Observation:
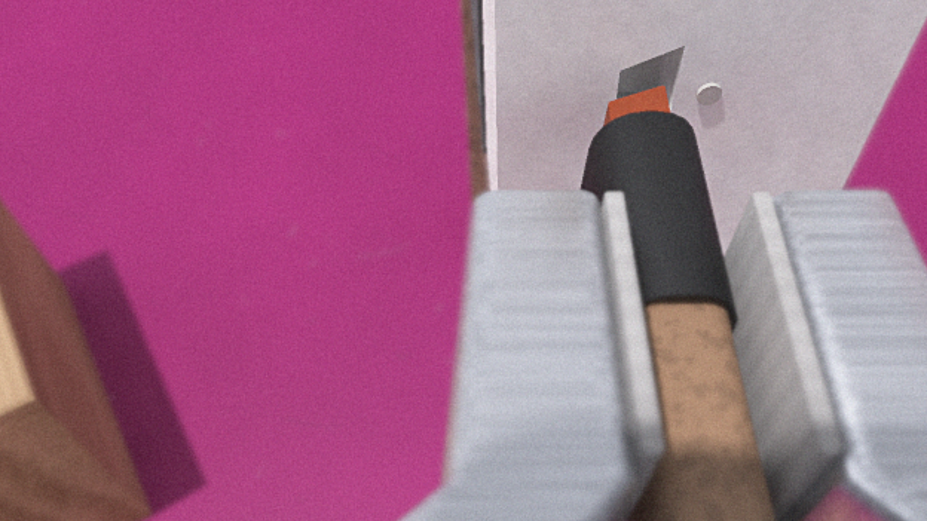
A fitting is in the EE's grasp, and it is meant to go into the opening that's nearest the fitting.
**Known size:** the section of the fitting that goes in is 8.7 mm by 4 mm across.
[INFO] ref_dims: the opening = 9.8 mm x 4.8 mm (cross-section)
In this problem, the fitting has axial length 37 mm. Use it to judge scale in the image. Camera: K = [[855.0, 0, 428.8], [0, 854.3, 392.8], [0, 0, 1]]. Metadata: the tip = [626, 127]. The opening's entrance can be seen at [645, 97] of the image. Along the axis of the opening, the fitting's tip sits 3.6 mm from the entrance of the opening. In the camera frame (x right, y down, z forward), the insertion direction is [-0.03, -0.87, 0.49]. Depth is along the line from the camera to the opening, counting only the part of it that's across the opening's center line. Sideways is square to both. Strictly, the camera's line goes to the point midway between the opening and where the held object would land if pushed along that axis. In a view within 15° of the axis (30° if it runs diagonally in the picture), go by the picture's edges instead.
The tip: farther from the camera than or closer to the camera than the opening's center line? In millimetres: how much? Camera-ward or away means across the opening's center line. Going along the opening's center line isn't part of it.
0.9 mm closer
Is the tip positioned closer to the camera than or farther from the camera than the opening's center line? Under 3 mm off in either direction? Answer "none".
none
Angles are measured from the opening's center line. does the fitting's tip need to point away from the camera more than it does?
no
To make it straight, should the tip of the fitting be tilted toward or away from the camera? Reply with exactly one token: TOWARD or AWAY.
TOWARD
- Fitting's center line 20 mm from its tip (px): [661, 331]
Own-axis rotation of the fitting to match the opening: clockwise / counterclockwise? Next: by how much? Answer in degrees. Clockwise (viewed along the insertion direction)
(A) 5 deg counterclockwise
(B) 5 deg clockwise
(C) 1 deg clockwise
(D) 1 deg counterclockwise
A
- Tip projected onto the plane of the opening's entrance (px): [620, 96]
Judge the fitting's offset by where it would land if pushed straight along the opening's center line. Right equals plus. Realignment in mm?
1.9 mm
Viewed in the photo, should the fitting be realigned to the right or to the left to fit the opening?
Right
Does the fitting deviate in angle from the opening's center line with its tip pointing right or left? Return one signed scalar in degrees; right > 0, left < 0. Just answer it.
+1
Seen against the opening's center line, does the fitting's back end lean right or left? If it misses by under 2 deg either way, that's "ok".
ok
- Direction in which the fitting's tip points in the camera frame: [0.00, -0.85, 0.52]
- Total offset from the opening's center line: 2.1 mm
